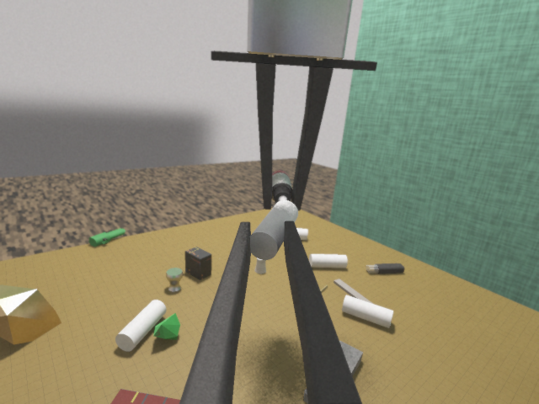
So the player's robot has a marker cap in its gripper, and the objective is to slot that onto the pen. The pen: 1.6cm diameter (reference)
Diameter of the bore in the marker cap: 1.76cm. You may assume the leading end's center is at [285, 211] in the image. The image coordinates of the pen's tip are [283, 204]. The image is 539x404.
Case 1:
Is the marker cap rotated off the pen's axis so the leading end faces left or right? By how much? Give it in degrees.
19.5 deg right
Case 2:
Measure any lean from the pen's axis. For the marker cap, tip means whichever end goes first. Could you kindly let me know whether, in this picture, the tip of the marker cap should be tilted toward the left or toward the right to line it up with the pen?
The tip should be tilted toward the left.
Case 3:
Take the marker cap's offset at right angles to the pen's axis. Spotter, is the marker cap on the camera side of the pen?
Yes
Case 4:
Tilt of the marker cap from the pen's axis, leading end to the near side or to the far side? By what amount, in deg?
3.7 deg to the far side
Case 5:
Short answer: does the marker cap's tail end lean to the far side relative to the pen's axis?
No
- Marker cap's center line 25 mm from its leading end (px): [276, 226]
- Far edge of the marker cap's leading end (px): [287, 223]
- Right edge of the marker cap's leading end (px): [298, 211]
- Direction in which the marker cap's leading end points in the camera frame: [0.31, -0.38, 0.87]
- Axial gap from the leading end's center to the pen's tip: 22.1 mm
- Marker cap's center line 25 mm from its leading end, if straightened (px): [288, 226]
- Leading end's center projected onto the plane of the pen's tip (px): [283, 200]
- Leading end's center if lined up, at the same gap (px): [285, 215]
